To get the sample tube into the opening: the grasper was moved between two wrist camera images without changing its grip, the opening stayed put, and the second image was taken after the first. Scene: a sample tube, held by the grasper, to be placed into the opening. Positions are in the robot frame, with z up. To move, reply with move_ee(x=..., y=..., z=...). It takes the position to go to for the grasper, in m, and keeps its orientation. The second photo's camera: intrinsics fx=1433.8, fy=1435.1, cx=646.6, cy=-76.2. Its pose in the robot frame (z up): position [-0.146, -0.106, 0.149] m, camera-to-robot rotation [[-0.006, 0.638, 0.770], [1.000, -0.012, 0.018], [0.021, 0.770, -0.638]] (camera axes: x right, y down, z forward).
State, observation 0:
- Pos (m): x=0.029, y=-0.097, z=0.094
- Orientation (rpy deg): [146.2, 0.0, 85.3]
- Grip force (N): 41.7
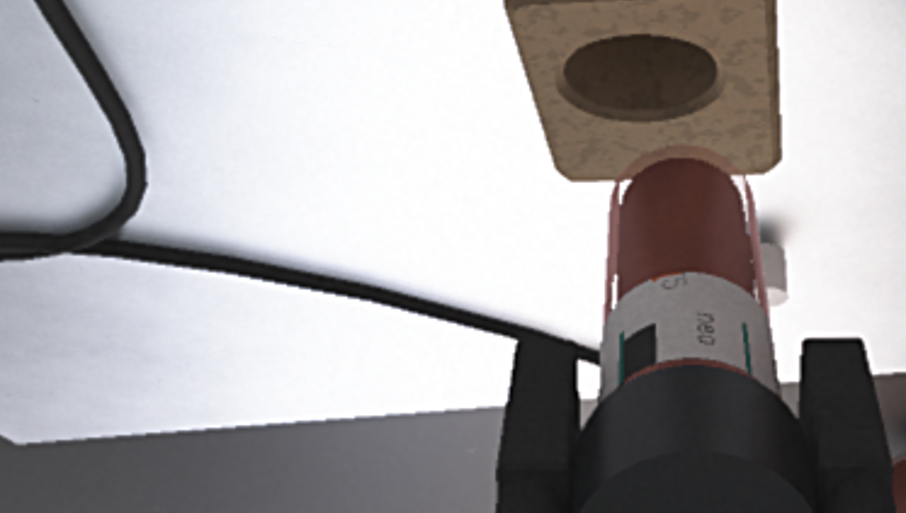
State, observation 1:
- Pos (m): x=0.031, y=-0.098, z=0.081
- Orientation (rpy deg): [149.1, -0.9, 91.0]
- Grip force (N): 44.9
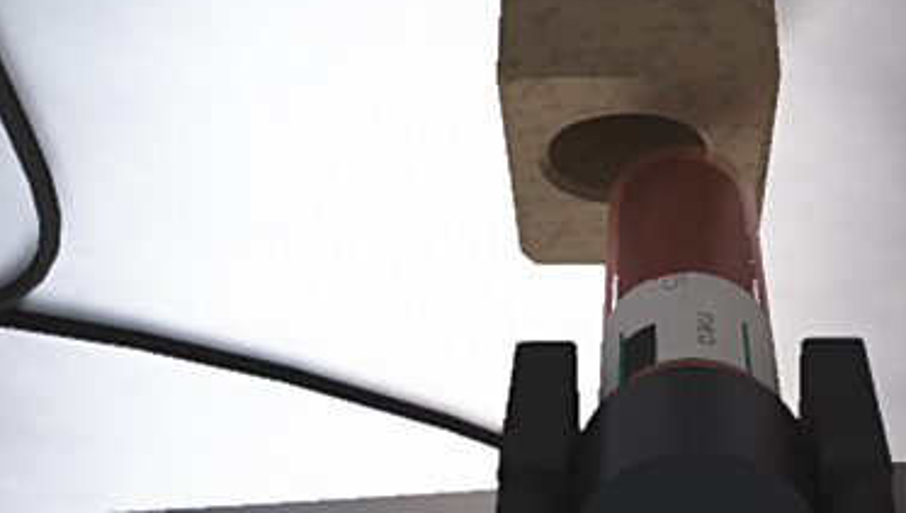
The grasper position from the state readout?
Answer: x=0.031, y=-0.098, z=0.081
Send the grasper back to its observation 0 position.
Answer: move_ee(x=0.029, y=-0.097, z=0.094)
